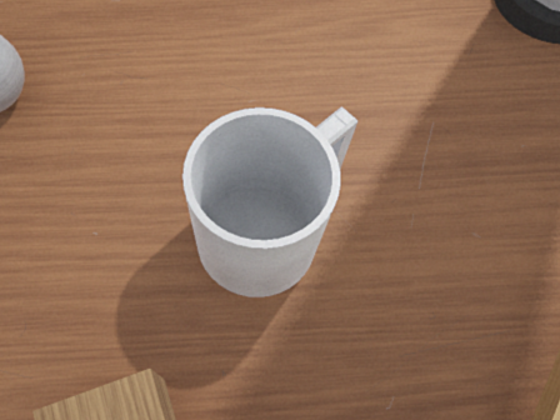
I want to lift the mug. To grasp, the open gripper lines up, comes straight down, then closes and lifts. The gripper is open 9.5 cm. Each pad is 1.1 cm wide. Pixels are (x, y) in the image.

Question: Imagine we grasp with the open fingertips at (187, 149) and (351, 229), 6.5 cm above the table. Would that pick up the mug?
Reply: Yes.
